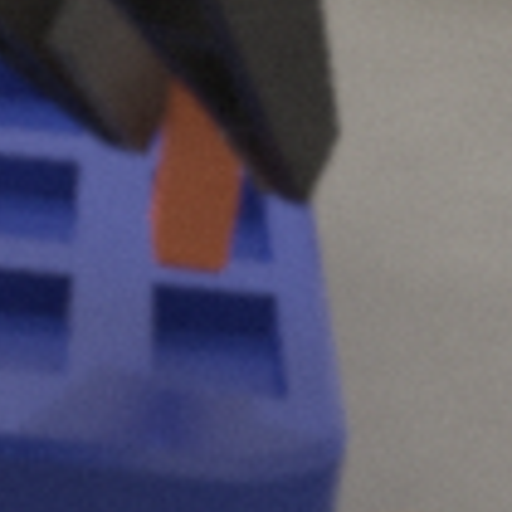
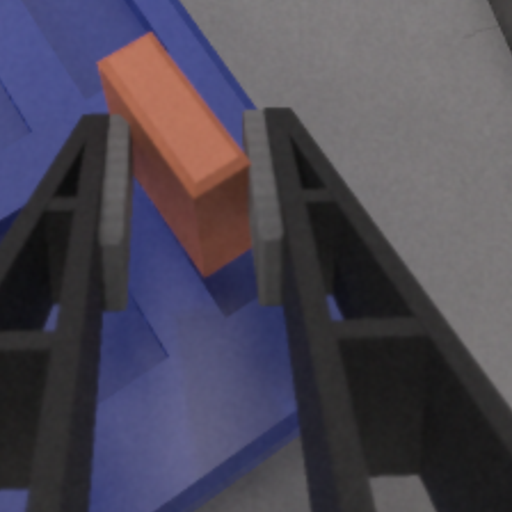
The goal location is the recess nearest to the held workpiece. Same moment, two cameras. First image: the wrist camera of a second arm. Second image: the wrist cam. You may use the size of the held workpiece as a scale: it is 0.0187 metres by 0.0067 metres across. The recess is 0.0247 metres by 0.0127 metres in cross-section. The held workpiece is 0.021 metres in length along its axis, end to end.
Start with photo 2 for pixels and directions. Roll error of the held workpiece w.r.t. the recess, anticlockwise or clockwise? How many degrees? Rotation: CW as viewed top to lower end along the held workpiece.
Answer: 0°
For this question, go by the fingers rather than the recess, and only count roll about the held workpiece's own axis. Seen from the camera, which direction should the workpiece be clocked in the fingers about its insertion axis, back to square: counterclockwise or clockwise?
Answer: clockwise
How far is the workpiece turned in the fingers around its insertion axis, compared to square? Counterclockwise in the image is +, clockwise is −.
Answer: 31°
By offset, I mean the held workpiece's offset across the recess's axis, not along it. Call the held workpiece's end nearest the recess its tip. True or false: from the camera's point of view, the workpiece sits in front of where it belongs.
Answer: True
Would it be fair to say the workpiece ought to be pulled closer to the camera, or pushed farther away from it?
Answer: pushed
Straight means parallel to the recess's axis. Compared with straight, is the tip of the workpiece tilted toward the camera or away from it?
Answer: The tip is tilted 9° toward the camera.
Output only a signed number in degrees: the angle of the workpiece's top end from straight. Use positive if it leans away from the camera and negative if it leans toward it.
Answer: 9
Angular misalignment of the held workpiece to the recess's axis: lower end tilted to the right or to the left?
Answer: Right
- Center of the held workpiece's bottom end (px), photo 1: (185, 250)
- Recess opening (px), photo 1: (216, 338)
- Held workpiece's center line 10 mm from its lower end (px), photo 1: (201, 147)
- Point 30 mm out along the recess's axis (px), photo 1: (254, 42)
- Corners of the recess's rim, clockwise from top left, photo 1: (150, 281), (277, 293), (288, 400), (151, 386)
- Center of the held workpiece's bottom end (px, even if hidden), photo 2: (185, 200)
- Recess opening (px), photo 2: (212, 202)
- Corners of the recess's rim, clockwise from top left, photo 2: (116, 148), (201, 97), (313, 259), (225, 318)
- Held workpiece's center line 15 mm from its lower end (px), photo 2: (175, 137)
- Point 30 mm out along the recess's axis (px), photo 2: (215, 116)
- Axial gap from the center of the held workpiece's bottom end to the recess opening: 0.9 cm
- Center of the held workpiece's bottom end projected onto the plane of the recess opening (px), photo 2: (186, 221)
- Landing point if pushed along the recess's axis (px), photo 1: (175, 334)
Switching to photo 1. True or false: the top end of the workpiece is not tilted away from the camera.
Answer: False
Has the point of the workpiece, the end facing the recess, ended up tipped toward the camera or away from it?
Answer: Toward the camera
